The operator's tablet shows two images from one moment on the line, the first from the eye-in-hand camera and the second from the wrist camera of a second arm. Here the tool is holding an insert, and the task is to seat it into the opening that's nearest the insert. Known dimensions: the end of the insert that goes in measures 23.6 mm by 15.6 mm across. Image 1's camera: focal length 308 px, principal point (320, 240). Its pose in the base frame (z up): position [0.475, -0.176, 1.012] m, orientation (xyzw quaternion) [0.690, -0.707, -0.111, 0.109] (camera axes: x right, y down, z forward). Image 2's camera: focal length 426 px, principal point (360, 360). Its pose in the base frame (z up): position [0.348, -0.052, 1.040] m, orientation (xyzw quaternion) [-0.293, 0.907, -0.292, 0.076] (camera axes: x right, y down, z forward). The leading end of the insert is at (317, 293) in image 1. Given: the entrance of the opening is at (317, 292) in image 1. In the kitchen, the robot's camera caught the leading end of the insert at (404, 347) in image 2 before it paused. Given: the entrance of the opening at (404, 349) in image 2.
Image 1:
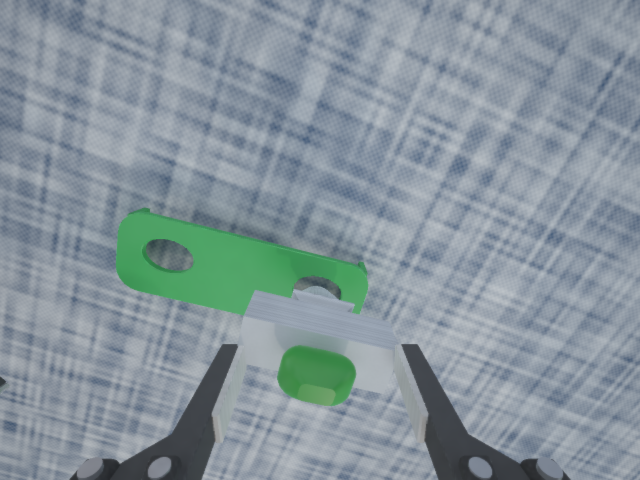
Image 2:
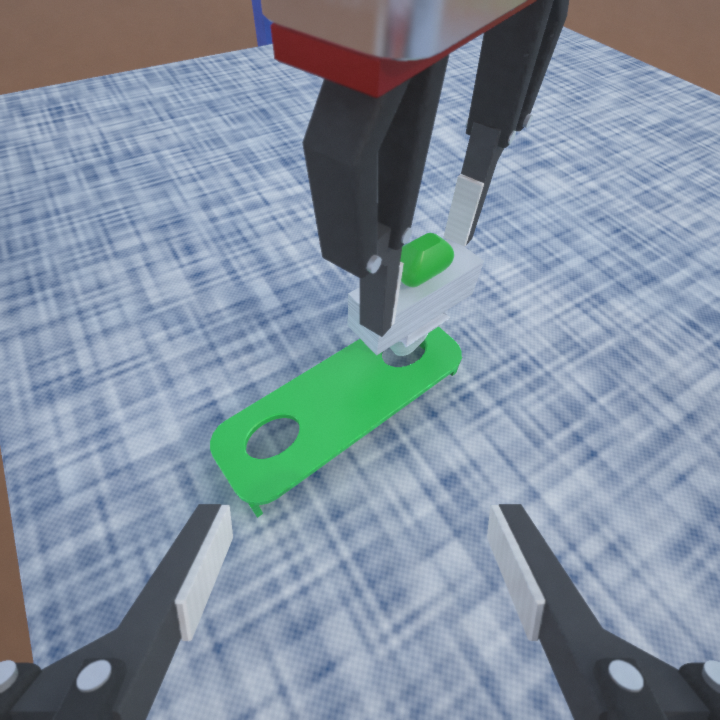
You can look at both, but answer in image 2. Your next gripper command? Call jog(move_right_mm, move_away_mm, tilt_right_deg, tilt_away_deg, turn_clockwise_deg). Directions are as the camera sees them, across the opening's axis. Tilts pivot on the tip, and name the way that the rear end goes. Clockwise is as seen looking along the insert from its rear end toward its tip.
jog(-0.1, -0.2, 0, 0, 0)
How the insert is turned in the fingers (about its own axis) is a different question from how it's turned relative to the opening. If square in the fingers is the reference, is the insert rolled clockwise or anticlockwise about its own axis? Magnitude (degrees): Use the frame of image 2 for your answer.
15 degrees clockwise
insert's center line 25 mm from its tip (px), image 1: (317, 321)
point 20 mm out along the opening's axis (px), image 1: (317, 313)
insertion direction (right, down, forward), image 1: [0.00, -0.31, 0.95]
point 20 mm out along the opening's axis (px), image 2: (409, 323)
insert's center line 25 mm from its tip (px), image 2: (411, 314)
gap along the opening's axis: 1.4 mm
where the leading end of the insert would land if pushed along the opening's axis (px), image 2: (404, 349)
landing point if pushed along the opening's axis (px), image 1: (317, 292)
